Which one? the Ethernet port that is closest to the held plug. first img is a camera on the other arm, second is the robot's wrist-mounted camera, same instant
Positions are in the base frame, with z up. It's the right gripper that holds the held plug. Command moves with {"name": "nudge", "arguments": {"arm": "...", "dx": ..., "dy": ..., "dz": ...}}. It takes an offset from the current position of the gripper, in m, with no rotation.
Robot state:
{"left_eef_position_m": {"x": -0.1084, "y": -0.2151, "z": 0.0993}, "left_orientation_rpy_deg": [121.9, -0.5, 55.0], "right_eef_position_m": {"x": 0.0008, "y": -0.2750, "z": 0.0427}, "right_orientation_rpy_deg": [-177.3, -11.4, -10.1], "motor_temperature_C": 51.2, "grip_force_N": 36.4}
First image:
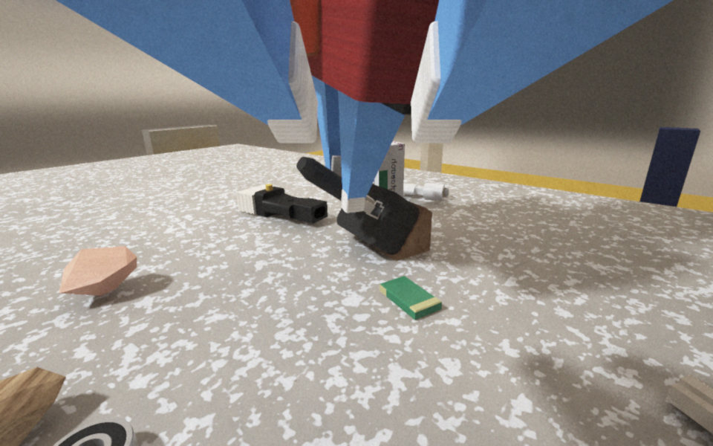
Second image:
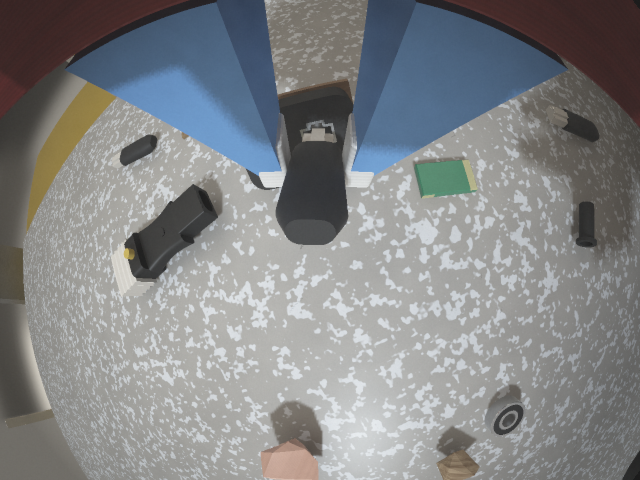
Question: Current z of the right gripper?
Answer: 0.0427

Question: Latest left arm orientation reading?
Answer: [121.9, -0.5, 55.0]
